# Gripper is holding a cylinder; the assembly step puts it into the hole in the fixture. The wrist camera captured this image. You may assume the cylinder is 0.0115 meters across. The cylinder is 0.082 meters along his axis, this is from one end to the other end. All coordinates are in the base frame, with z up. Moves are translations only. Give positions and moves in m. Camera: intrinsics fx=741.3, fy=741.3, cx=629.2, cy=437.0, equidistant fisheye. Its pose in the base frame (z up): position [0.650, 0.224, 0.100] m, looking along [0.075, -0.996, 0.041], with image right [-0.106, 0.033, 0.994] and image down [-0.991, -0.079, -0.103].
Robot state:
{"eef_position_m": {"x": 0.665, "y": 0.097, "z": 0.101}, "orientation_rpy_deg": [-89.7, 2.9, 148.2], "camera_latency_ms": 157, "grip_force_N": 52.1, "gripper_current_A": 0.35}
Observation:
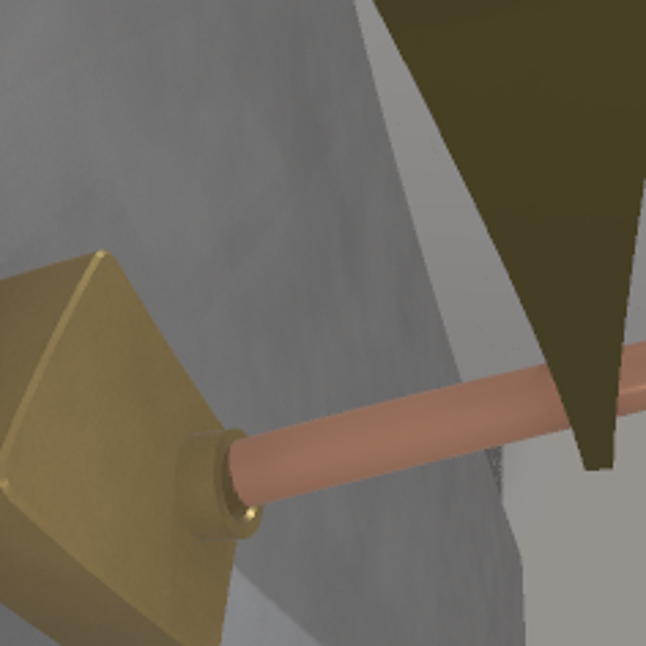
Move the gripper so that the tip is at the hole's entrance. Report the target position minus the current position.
{"x": -0.001, "y": -0.004, "z": -0.002}
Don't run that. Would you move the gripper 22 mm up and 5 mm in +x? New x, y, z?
{"x": 0.670, "y": 0.097, "z": 0.123}
